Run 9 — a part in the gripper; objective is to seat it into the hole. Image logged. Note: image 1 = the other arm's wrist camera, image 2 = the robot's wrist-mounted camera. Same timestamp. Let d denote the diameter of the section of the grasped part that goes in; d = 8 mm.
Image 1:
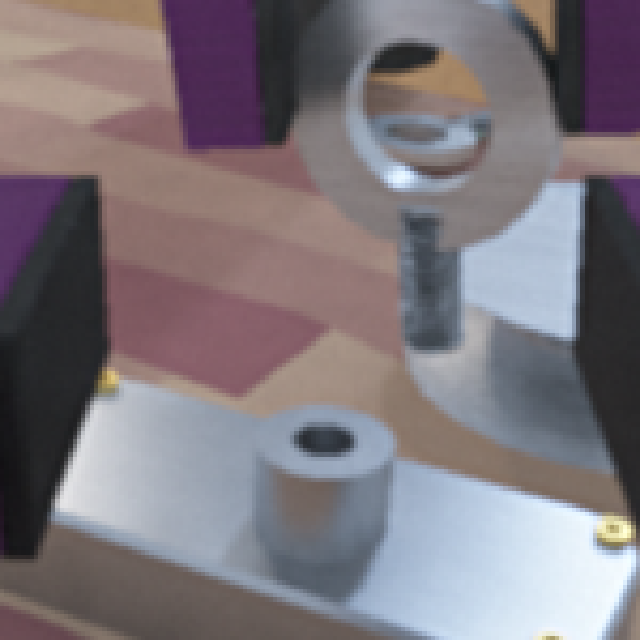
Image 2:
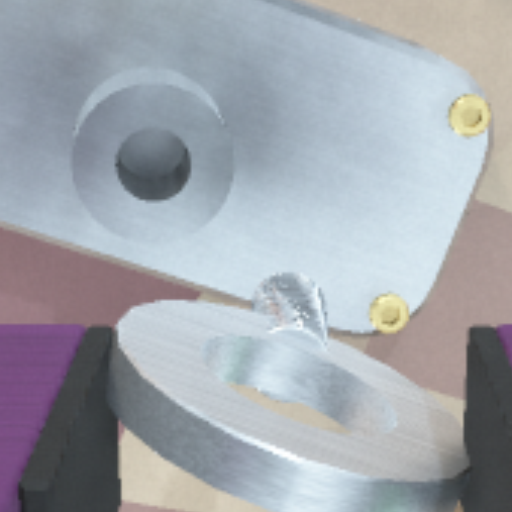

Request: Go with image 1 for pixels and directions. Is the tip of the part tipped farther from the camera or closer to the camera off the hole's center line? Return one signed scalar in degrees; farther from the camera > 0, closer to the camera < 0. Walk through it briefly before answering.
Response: If it were straight, the part would be seen about 64° from end-on
It's seen about 64° from end-on
Its tail end leans 64 - 64 = 0°
Final answer: 0

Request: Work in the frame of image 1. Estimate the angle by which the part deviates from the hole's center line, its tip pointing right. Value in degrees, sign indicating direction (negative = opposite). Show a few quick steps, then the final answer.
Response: Tip at (433, 342)
30 mm back along its center line: (424, 106)
If it were straight, that would be at (454, 107)
The difference has a component of 29.7 px left
At about 8.75 px/mm, that's 29.7 / 8.75 = 3.4 mm
Its tail end leans asin(3.4 / 30) = 7° that way, so its tip points right
Final answer: 7

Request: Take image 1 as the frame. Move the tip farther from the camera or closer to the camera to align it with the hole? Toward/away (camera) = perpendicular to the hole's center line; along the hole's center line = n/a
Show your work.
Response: Tip at (433, 342), hole at (324, 440)
Gap along the axis ≈ 21.5 mm
Pushed straight in, it lands at (419, 493)
Its miss has a component of 45.6 px closer to the camera
Scale that way ≈ 4.03 px/mm
Offset = 45.6 / 4.03 = 11.3 mm
Final answer: farther

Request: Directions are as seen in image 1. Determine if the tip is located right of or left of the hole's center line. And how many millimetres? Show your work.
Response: Tip at (433, 342), hole at (324, 440)
Gap along the axis ≈ 21.5 mm
Pushed straight in, it lands at (419, 493)
Its miss has a component of 98.5 px right
Scale that way ≈ 7.61 px/mm
Offset = 98.5 / 7.61 = 12.9 mm
Final answer: right, 12.9 mm
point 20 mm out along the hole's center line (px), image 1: (332, 306)
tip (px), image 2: (288, 306)
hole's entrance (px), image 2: (153, 164)
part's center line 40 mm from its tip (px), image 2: (291, 457)
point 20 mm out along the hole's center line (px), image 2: (159, 204)
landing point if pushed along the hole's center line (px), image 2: (266, 252)
